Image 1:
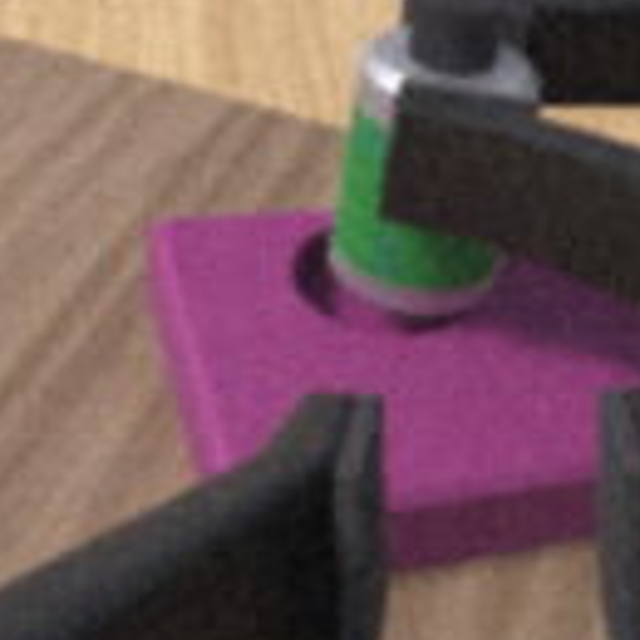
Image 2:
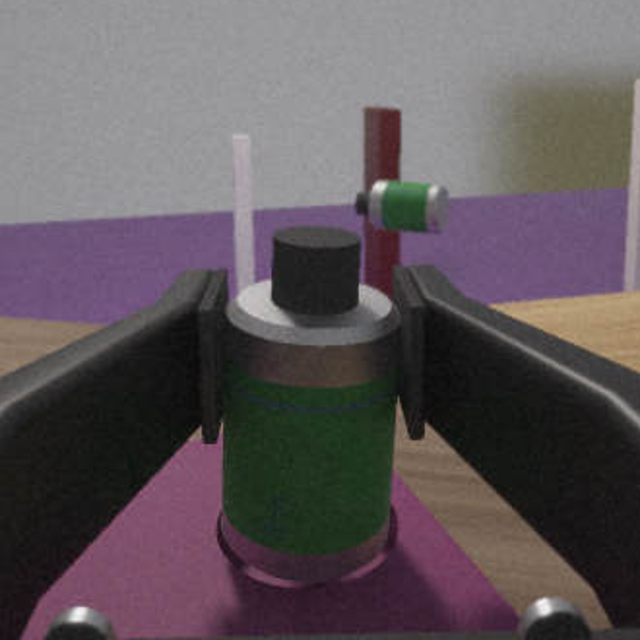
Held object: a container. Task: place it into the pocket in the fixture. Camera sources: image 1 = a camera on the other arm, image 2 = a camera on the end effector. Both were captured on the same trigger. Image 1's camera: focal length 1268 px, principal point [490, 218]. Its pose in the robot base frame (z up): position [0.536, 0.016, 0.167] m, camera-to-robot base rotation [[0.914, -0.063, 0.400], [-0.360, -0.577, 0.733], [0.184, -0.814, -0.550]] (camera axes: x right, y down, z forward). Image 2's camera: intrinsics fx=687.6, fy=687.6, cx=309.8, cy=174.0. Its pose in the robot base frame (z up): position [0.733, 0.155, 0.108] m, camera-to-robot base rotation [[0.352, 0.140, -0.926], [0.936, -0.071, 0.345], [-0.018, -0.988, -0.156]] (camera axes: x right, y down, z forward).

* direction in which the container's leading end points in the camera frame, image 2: [-0.04, 0.99, 0.15]
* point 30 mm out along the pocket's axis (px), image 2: [304, 379]
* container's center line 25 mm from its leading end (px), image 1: [432, 161]
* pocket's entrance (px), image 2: [307, 520]
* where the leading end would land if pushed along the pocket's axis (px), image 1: [410, 281]
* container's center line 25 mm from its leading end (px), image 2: [309, 407]
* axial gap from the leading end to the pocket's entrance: 1.9 mm
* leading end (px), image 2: [304, 528]
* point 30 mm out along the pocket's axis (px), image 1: [407, 145]
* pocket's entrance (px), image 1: [384, 276]
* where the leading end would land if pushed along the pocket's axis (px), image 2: [304, 537]
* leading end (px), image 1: [411, 273]
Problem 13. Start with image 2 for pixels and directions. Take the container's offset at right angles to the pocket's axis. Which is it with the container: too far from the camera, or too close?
Too close to the camera, 5.1 mm.
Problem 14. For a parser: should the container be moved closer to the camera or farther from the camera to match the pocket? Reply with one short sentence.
It should be moved farther from the camera.
